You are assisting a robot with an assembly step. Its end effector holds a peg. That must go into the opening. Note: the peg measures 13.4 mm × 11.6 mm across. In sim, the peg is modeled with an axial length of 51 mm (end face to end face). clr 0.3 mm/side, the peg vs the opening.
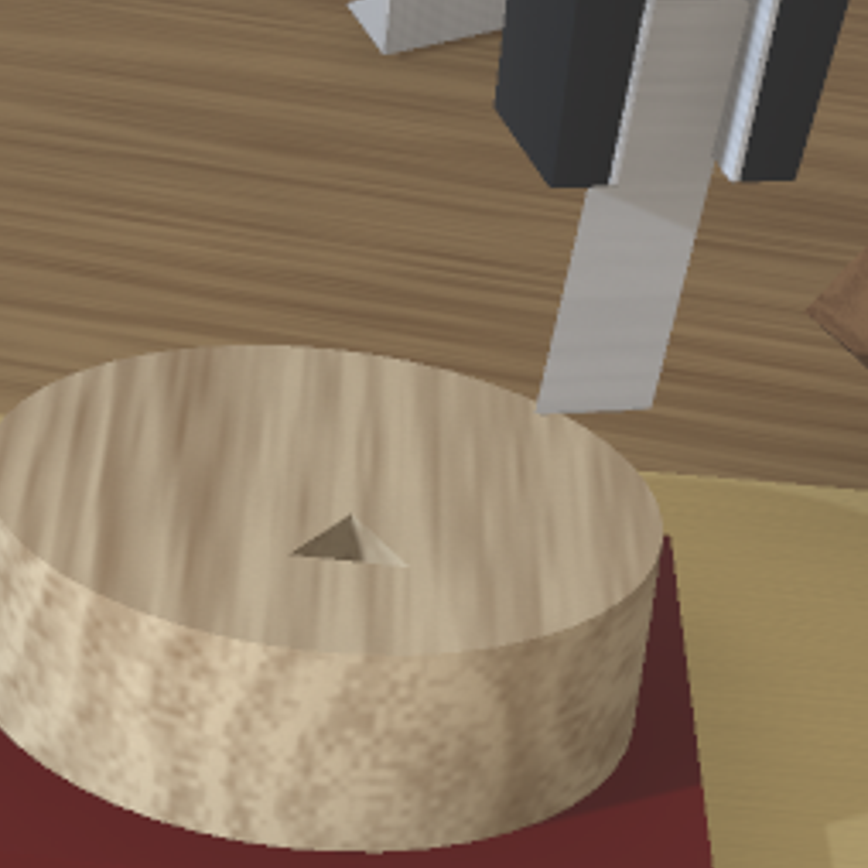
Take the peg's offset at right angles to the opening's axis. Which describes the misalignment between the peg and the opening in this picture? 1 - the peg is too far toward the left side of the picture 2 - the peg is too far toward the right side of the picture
2

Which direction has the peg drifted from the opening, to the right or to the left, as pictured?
It has drifted to the right.

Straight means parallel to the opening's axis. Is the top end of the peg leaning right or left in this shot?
Right.

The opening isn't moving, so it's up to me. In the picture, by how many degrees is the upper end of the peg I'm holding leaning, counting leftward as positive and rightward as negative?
-4°

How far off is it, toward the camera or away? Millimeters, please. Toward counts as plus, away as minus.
+21 mm

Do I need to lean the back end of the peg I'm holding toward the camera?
No.

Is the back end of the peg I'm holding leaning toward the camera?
Yes.

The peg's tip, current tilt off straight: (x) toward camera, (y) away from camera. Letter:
y

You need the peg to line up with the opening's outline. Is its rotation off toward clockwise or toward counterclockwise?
It's off toward counterclockwise.
